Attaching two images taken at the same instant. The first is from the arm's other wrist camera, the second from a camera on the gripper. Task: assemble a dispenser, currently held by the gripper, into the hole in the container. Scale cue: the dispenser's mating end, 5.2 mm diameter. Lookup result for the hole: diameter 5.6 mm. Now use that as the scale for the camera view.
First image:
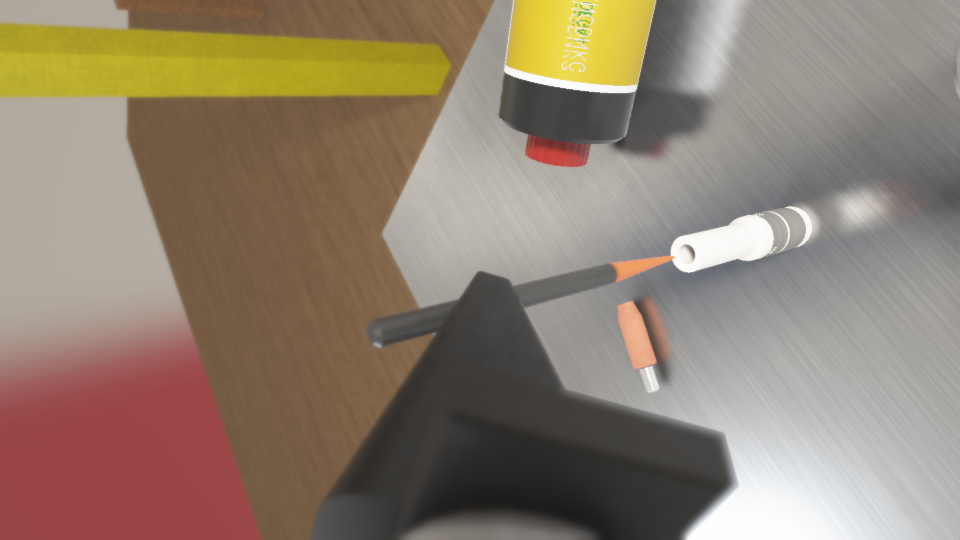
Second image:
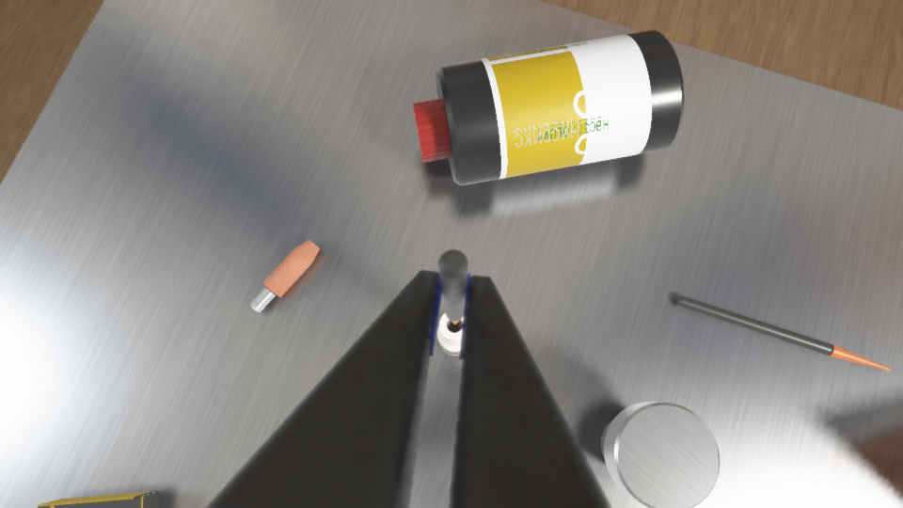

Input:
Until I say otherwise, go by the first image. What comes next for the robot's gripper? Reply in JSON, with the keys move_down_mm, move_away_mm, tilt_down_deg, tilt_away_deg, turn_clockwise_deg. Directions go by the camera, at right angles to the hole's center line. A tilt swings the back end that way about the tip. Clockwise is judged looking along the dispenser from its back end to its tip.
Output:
{"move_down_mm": 0.1, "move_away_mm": 0.2, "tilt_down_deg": 0, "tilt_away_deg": 0, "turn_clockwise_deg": 0}
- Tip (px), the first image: [673, 257]
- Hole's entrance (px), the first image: [686, 254]
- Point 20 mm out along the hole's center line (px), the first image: [640, 265]
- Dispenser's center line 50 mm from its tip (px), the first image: [537, 292]
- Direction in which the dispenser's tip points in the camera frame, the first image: [0.79, -0.17, 0.59]
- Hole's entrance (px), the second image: [454, 324]
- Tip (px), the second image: [455, 322]
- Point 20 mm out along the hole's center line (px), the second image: [454, 317]
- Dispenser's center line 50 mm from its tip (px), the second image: [454, 299]
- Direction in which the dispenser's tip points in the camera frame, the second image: [0.01, 0.23, 0.97]
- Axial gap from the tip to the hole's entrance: 6 mm
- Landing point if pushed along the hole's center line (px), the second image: [455, 324]
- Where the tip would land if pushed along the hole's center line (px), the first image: [687, 253]

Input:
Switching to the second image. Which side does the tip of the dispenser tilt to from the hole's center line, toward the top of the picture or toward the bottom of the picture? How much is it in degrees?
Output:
0 degrees
